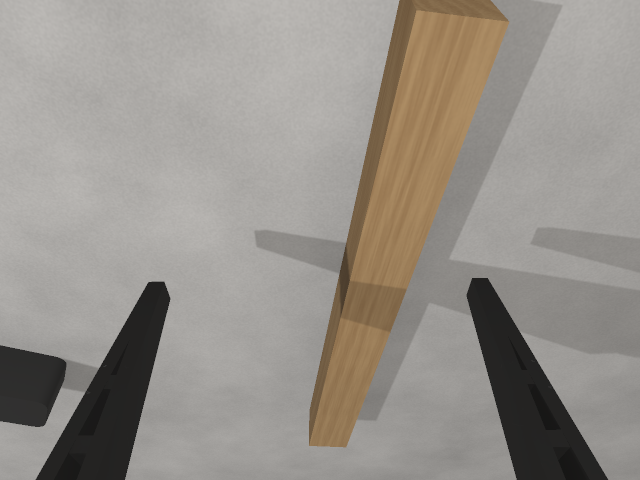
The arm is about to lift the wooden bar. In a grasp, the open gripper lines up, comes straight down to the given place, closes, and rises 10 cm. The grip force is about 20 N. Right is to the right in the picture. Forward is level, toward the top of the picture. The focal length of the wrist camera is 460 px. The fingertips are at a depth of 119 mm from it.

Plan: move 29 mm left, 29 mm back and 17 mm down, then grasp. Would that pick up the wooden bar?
No.

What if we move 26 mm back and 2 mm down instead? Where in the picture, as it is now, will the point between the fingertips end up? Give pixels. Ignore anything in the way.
[318, 339]

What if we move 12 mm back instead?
[319, 316]

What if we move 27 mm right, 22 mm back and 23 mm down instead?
[400, 278]

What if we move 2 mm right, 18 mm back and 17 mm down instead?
[324, 283]

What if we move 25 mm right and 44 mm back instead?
[396, 376]
